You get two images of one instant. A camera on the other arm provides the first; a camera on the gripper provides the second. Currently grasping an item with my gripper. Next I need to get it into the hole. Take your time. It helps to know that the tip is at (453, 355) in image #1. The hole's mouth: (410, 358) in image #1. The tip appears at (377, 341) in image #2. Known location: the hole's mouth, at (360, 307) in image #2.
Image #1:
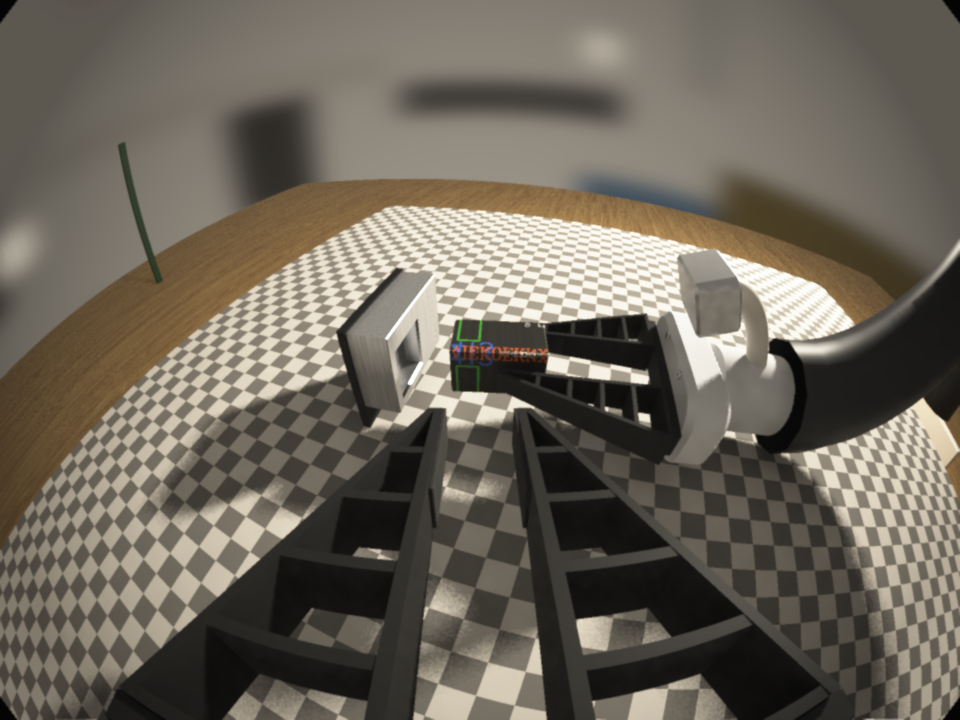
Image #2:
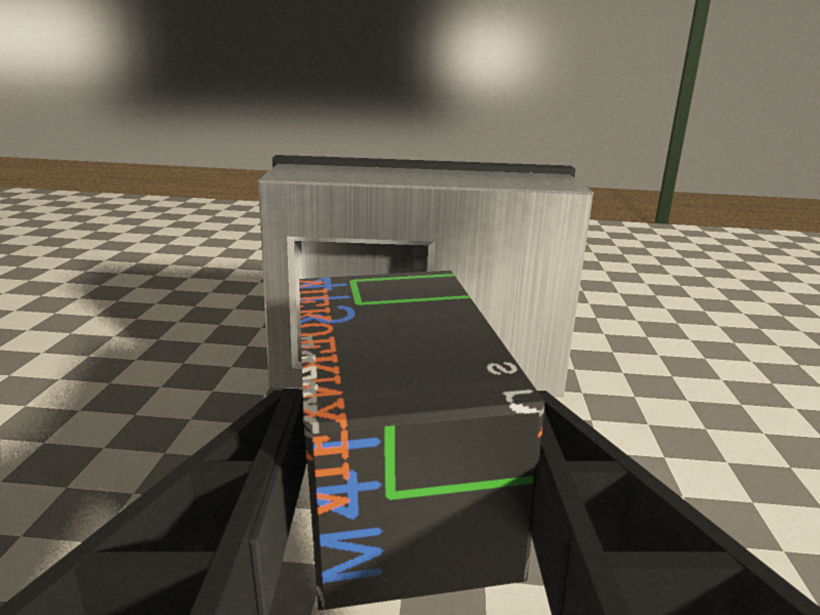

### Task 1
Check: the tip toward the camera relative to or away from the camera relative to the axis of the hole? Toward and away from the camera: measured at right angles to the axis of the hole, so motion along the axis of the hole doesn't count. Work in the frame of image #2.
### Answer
toward
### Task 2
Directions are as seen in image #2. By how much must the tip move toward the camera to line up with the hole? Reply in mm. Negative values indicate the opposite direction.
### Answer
-3
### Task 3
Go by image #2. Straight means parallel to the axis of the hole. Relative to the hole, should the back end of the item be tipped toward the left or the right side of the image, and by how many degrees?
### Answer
Toward the left side, 9.9 degrees
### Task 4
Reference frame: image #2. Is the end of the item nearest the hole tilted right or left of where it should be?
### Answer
left
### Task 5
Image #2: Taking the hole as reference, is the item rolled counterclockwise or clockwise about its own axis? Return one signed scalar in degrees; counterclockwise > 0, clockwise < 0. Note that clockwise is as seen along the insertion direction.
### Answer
2.1
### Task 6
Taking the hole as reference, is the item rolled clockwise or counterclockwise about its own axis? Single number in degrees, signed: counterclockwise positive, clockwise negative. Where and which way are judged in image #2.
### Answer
2.1
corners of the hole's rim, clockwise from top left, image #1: (417, 321), (421, 362), (403, 395), (396, 352)
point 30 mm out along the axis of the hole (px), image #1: (460, 365)
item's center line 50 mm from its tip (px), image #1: (541, 358)
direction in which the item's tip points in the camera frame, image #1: [-1.00, -0.04, 0.03]
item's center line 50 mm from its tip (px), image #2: (426, 508)
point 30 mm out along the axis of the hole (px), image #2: (349, 365)
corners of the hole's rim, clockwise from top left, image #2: (293, 242), (428, 247), (422, 368), (297, 363)
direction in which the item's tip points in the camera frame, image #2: [-0.17, -0.38, 0.91]
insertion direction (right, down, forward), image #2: [0.00, -0.37, 0.93]
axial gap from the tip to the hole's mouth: 24 mm
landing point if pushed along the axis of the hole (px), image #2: (382, 297)
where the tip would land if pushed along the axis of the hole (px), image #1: (412, 349)
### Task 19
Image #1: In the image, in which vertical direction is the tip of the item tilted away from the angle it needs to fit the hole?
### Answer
Down
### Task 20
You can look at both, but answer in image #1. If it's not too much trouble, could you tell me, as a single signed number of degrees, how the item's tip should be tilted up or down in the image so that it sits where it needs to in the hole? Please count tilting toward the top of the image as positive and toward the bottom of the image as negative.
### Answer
+6.1°
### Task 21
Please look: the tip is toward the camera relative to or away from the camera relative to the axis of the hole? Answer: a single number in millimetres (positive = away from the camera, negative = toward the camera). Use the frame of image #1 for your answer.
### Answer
2
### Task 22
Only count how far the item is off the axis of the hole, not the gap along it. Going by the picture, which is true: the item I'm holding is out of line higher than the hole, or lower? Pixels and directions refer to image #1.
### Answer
higher
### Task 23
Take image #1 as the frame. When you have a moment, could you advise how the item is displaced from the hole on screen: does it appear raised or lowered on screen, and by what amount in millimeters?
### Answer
Raised, 5 mm
